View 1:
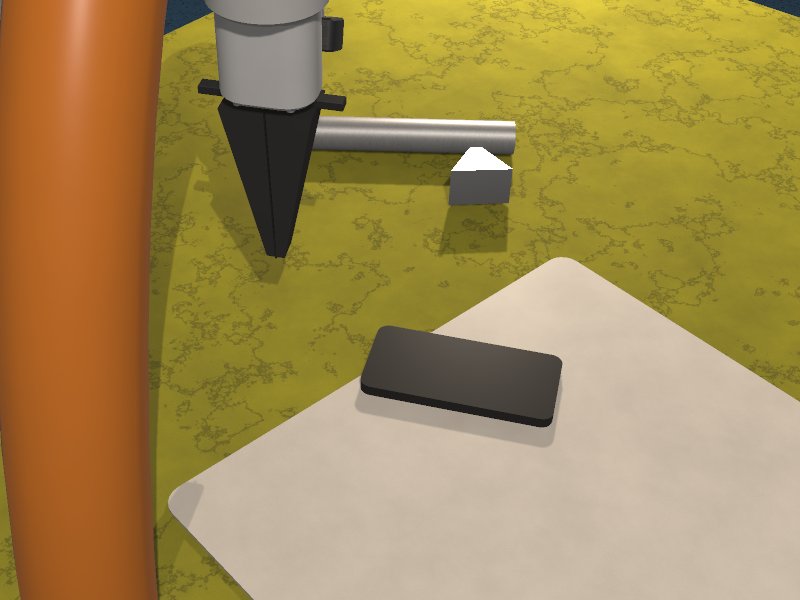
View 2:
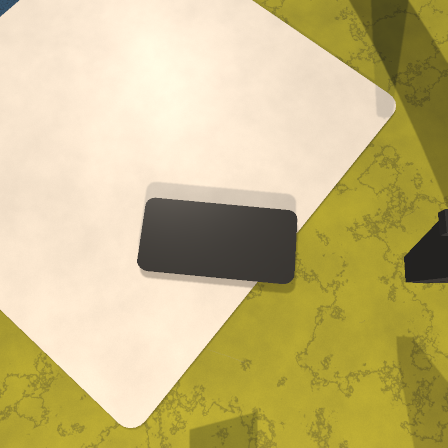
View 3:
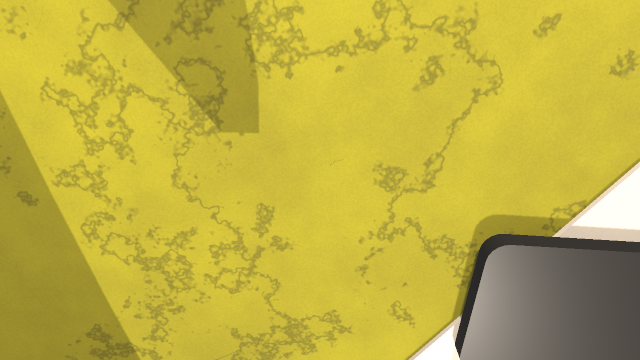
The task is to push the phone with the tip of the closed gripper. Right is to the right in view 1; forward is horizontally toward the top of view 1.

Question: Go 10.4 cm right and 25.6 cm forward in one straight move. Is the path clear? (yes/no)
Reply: yes
